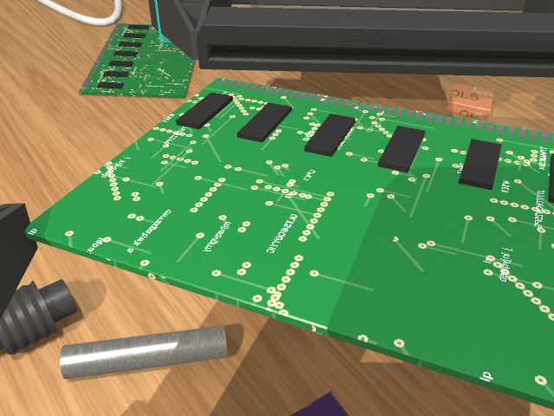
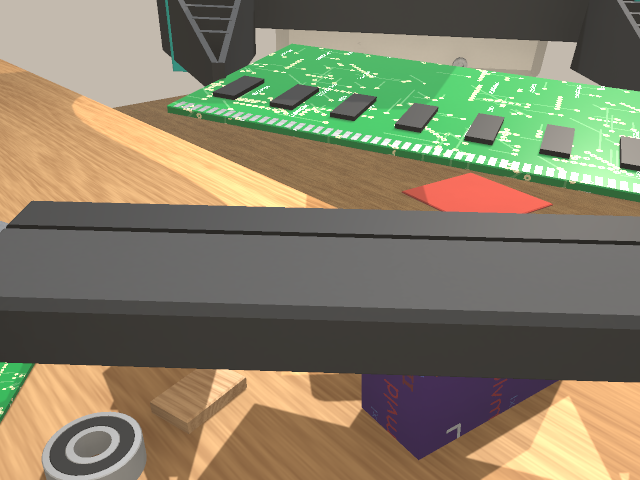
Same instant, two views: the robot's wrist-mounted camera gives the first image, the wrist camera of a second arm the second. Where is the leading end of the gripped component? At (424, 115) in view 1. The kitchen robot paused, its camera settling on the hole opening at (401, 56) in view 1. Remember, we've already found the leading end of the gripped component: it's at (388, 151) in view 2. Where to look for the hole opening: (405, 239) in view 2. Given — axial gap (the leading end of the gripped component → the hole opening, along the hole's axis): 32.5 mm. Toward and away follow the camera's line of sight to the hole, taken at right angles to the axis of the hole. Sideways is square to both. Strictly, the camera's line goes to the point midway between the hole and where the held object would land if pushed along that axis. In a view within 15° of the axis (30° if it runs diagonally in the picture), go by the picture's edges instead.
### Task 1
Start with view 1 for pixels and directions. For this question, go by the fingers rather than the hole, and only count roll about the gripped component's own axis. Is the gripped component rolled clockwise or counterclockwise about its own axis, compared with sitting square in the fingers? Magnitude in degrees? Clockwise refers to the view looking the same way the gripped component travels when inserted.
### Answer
0 degrees

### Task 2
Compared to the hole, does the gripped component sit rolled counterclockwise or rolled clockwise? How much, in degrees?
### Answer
counterclockwise, 1 degree

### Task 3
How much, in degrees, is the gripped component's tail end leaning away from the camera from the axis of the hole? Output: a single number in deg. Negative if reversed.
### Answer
-10

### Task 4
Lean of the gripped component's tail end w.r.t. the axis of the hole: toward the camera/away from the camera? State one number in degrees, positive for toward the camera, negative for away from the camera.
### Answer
10

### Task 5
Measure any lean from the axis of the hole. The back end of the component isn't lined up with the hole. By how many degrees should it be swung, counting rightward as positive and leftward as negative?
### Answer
+18°
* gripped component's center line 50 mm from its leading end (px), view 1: (353, 265)

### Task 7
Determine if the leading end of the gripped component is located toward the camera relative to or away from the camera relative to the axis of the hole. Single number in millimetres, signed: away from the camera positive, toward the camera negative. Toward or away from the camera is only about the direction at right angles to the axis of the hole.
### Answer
-0.3

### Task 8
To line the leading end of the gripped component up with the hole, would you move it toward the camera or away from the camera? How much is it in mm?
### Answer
away, 0.3 mm
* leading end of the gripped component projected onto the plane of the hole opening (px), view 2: (403, 236)
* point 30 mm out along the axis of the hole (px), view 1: (420, 111)
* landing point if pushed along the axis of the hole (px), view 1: (403, 55)

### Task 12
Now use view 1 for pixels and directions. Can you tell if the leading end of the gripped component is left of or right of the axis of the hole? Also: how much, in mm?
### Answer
right, 0.6 mm

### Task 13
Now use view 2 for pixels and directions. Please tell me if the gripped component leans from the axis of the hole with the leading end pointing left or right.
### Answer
left
